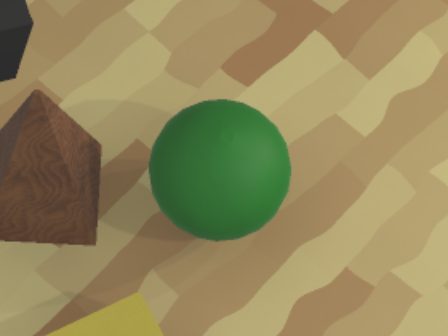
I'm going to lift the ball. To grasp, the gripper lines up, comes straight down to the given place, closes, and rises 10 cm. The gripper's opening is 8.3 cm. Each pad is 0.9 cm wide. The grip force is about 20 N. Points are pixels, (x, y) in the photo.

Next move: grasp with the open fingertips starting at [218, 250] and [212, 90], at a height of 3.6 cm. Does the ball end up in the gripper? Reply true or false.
true
